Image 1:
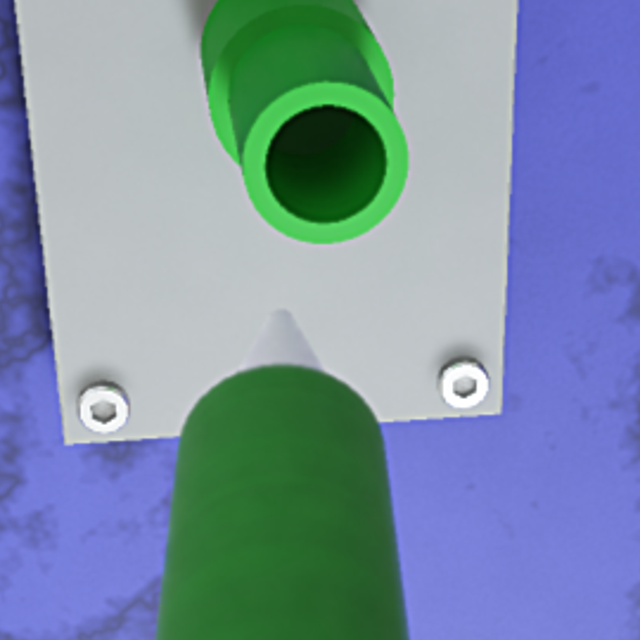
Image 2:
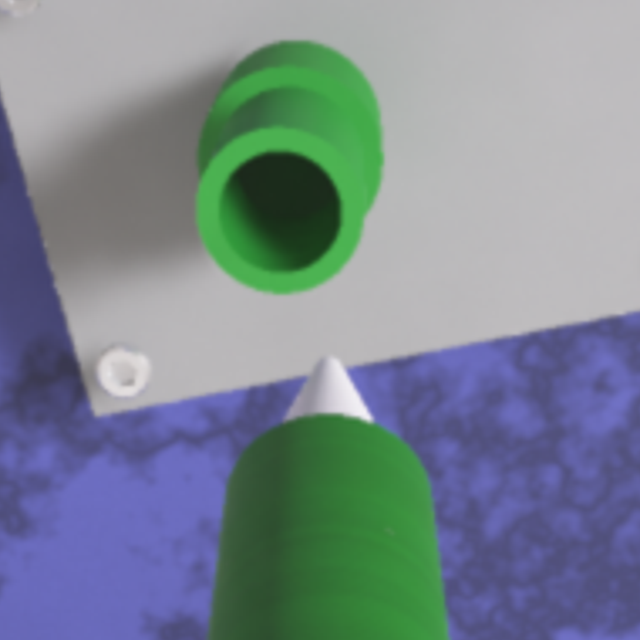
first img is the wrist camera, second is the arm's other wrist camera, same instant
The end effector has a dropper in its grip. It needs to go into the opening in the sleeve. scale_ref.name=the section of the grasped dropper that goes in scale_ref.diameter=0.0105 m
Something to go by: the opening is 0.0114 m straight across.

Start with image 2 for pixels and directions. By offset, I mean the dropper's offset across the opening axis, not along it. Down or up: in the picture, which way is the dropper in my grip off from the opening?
down
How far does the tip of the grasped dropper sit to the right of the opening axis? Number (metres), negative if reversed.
0.0048
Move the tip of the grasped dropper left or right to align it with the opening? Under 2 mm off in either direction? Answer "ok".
left
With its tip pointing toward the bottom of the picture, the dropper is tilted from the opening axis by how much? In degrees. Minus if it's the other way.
-5
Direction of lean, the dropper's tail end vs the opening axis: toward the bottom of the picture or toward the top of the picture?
down
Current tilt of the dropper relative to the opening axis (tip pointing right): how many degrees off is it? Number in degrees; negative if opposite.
-1
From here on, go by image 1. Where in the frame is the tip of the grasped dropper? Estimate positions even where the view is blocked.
x=280, y=321
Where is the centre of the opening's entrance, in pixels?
x=326, y=165
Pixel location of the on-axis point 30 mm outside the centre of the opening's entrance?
x=371, y=290
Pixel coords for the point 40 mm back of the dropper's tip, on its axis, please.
x=282, y=614
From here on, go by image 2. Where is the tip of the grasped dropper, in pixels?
x=328, y=369
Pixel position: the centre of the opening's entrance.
x=280, y=212
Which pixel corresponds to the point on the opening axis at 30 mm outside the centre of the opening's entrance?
x=261, y=310
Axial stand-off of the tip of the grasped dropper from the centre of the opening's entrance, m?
0.0265 m
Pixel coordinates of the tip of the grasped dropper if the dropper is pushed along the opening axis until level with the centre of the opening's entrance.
x=333, y=274
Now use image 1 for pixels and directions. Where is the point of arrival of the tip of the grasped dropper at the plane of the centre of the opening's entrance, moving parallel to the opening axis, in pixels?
x=255, y=206
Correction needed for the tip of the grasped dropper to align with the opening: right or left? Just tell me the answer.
right
